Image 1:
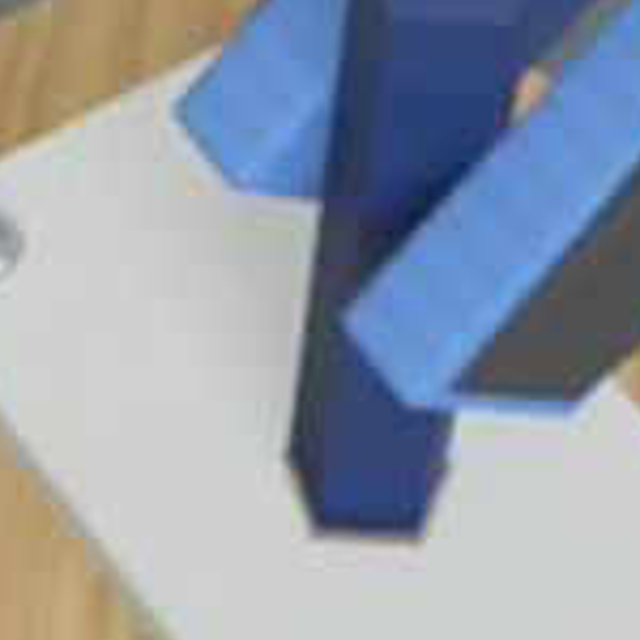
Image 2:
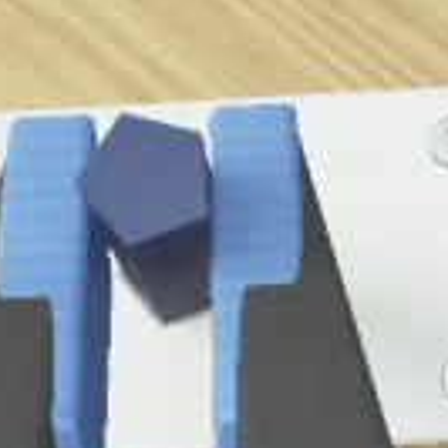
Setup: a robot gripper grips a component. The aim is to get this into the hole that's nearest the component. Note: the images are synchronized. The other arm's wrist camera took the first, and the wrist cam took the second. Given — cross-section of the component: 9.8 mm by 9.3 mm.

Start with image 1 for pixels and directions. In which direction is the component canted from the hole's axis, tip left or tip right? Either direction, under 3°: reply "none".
none
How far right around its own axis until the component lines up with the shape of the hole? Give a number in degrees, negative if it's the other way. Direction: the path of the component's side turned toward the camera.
0
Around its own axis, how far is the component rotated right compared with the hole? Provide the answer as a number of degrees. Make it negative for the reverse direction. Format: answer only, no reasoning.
0
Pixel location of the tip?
(367, 472)
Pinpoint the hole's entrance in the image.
(365, 475)
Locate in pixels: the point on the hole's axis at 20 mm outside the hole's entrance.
(399, 292)
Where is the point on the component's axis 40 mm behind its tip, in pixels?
(431, 82)
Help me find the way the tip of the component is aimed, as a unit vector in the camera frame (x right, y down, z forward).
[-0.03, 0.55, 0.83]
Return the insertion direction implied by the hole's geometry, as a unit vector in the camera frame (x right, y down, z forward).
[-0.04, 0.55, 0.83]
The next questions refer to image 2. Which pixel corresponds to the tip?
(179, 271)
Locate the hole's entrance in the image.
(179, 270)
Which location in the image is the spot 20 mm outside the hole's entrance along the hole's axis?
(167, 241)
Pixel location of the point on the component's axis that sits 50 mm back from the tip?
(147, 179)
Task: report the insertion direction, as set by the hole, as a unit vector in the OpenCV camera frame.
[0.04, 0.13, 0.99]
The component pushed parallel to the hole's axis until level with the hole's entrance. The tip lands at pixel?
(179, 271)
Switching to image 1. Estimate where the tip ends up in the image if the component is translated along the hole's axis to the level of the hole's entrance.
(367, 474)
